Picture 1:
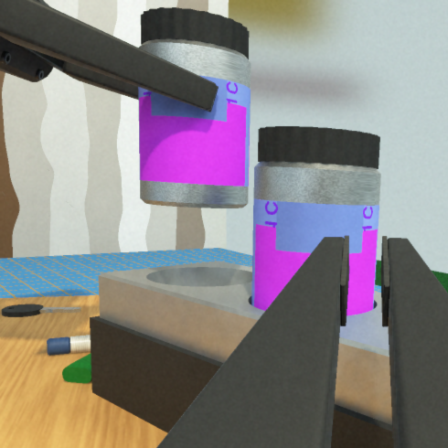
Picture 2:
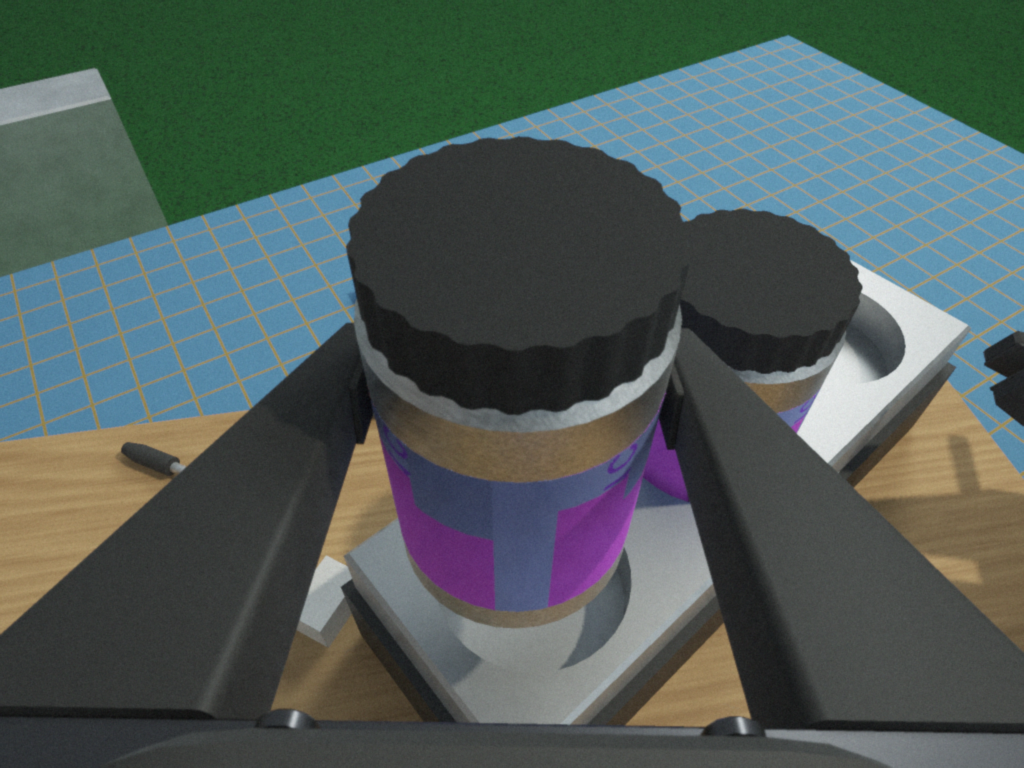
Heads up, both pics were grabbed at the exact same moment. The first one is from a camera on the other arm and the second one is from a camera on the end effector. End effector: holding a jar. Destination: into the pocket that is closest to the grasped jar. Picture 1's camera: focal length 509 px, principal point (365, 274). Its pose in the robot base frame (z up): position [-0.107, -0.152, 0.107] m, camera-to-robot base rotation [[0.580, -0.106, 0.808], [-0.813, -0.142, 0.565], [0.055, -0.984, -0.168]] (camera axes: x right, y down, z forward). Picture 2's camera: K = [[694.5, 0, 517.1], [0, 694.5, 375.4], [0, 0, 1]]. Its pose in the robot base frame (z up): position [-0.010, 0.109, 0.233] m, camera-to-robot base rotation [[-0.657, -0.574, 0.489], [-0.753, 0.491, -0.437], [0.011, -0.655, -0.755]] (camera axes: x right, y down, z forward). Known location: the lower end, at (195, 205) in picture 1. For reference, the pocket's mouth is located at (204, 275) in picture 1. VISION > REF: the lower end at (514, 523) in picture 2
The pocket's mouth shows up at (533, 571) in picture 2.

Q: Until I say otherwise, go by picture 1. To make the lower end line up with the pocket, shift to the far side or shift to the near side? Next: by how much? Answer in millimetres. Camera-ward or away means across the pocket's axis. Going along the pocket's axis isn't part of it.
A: 6 mm to the near side
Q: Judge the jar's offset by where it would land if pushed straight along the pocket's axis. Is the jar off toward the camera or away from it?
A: away
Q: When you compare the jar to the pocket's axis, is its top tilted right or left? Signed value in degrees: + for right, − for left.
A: +0.3
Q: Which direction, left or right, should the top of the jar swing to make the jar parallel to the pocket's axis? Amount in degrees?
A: 0.3° left
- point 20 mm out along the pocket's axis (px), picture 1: (204, 234)
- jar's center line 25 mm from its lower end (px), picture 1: (195, 151)
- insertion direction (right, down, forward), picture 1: [-0.06, 0.98, 0.17]
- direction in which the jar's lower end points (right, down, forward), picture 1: [-0.06, 0.98, 0.17]
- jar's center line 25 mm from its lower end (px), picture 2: (515, 460)
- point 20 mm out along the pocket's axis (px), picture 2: (535, 534)
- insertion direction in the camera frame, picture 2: [-0.01, 0.66, 0.76]
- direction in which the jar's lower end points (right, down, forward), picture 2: [-0.01, 0.66, 0.75]
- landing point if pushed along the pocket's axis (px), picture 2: (513, 587)
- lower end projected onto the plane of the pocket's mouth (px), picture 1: (195, 273)
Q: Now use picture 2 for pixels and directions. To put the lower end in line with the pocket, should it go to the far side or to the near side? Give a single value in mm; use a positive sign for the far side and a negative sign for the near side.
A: +5
